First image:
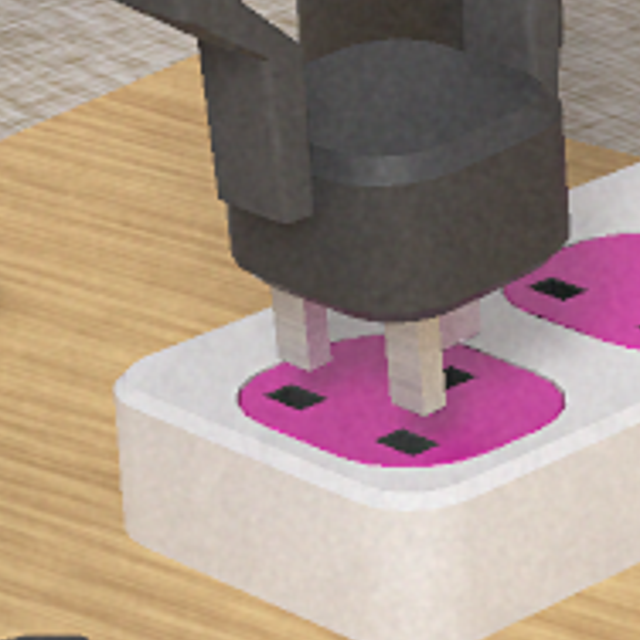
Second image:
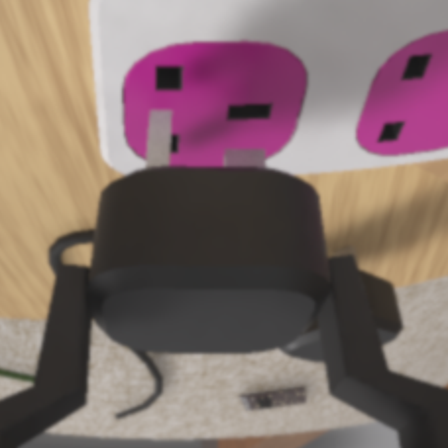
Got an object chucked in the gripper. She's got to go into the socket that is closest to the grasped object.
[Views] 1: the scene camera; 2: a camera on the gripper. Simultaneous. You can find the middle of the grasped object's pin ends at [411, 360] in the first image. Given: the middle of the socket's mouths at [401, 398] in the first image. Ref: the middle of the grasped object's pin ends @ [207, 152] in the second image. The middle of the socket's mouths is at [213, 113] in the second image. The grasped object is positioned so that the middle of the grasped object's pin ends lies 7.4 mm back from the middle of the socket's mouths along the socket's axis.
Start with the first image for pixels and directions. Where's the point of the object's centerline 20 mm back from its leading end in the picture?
[400, 226]
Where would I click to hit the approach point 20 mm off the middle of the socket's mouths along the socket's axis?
[395, 263]
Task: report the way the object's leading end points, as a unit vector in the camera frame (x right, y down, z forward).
[0.03, 0.86, 0.51]
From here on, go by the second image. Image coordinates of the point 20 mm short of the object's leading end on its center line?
[207, 235]
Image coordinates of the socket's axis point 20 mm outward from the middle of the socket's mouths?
[220, 192]
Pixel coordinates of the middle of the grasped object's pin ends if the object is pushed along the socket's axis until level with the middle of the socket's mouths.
[205, 124]
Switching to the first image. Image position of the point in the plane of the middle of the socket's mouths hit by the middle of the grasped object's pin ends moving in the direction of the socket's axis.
[414, 409]
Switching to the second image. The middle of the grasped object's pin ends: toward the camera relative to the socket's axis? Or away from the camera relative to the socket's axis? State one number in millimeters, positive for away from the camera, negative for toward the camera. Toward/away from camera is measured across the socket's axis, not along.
3.9
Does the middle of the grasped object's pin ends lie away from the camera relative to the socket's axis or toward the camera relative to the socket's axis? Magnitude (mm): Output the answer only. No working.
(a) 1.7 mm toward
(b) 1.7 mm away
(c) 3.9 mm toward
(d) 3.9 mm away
d
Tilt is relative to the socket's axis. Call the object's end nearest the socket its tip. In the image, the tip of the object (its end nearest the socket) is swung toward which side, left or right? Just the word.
right
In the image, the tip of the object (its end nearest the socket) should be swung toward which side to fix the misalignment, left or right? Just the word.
left
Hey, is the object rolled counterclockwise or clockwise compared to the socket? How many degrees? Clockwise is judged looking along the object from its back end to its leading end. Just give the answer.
0 degrees
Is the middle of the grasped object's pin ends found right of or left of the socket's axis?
Left
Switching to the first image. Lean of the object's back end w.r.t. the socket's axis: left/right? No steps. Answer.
Left
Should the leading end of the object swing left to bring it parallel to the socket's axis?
Yes
